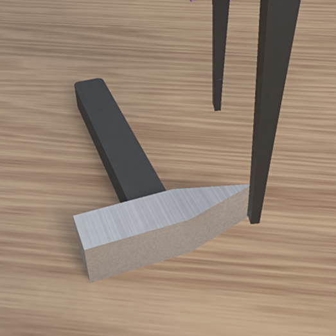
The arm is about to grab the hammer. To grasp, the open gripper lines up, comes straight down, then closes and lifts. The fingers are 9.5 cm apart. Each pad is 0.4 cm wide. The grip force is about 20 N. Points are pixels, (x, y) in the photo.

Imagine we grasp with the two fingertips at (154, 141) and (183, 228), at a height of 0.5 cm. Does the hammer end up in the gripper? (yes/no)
no
